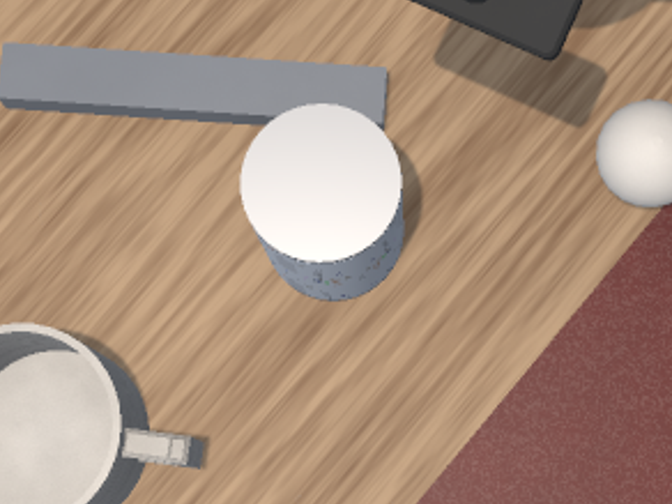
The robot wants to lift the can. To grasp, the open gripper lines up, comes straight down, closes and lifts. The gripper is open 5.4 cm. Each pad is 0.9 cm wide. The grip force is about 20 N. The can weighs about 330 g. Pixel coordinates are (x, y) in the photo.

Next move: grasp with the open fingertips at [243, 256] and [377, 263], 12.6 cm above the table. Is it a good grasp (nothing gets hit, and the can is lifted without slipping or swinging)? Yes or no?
No
